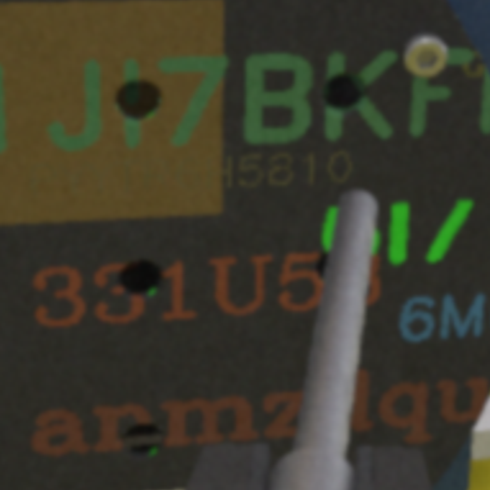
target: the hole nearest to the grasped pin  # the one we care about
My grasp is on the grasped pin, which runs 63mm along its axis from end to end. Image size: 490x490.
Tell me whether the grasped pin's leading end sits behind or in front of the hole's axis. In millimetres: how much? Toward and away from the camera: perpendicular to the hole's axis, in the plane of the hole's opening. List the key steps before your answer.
Tip at (357, 207), hole at (344, 94)
Gap along the axis ≈ 29.2 mm
Pushed straight in, it lands at (328, 114)
Its miss has a component of 14.7 px away from the viewer
Scale that way ≈ 5.5 px/mm
Offset = 14.7 / 5.5 = 2.7 mm
Final answer: Behind, 2.7 mm

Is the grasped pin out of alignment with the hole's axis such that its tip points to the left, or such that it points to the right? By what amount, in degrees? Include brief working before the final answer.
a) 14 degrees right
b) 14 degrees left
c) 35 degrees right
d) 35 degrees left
Tip at (357, 207)
50 mm back along its center line: (318, 459)
If it were straight, that would be at (430, 447)
The difference has a component of 110.9 px to the left
At about 9.34 px/mm, that's 110.9 / 9.34 = 11.9 mm
Its tail end leans asin(11.9 / 50) = 14° that way, so its tip points to the right
Final answer: a

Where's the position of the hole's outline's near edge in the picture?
(338, 75)

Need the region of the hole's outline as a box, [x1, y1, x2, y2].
[322, 74, 365, 113]

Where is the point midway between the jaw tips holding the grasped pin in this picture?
(313, 459)

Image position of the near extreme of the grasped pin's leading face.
(352, 190)

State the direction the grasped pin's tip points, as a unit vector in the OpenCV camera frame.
[0.06, -0.36, 0.93]

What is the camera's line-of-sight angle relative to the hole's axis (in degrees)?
28 degrees

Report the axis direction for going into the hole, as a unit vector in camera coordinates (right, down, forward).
[-0.18, -0.34, 0.92]

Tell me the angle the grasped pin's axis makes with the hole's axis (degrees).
14 degrees
